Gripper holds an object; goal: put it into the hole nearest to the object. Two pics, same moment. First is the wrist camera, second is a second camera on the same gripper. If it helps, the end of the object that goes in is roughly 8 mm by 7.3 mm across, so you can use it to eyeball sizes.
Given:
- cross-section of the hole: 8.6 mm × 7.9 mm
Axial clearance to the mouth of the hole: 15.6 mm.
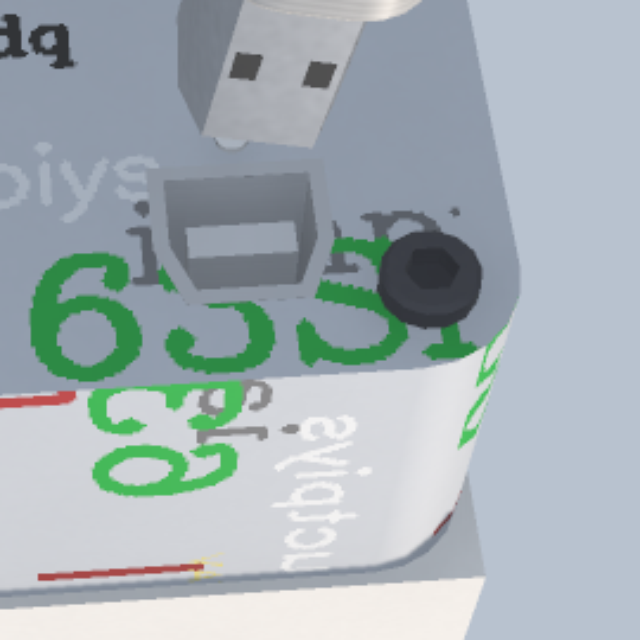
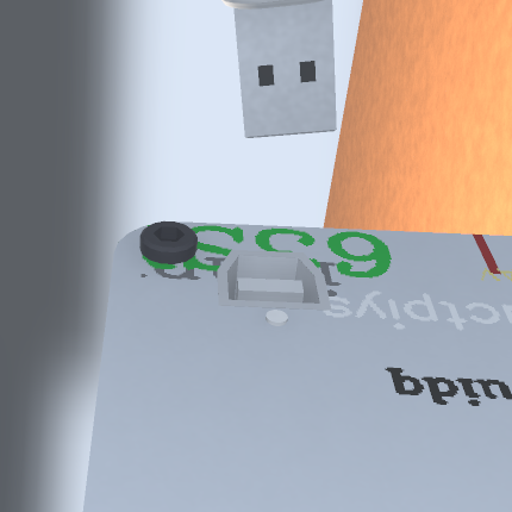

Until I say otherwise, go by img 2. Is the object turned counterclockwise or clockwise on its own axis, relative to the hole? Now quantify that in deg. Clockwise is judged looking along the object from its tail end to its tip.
4 degrees clockwise

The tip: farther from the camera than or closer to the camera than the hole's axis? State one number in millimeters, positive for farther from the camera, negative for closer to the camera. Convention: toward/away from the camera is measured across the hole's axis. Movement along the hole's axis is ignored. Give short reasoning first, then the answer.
Img 2: tip at [290, 120], hole at [271, 278]
Img 1: tip at [254, 85], hole at [242, 231]
Let g be the gap along the axis, d the offset away from img 2's camera, and s the offset to the right in img 2
s ≈ -0.1 mm
In img 2 it looks 14.6 mm out along the axis: 0.83 g + 0.55 d = 14.6
In img 1 it looks 7.2 mm out along the axis: 0.6 g - 0.8 d - 0.01 s = 7.2
Solving: g = 15.7 mm, d = 2.8 mm
=> 2.8

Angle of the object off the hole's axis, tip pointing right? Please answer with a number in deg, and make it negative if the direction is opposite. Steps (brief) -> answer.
Tip at [290, 120]
10 mm back along its center line: [283, 11]
If it were straight, that would be at [303, 12]
The difference has a component of 19.9 px left
At about 11.75 px/mm, that's 19.9 / 11.75 = 1.7 mm
Its tail end leans asin(1.7 / 10) = 10° that way, so its tip points right
=> 10
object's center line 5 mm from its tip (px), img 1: [277, 18]
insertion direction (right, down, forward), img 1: [0.00, 0.45, 0.89]
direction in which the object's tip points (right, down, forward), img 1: [-0.17, 0.41, 0.90]
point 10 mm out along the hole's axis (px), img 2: [282, 189]
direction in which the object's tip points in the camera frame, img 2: [0.13, 0.85, 0.51]
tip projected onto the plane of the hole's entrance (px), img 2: [272, 263]
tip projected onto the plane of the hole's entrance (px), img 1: [241, 270]

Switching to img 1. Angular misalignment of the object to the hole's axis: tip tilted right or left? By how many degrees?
10 degrees left

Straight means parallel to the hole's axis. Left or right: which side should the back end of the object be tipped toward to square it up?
Left
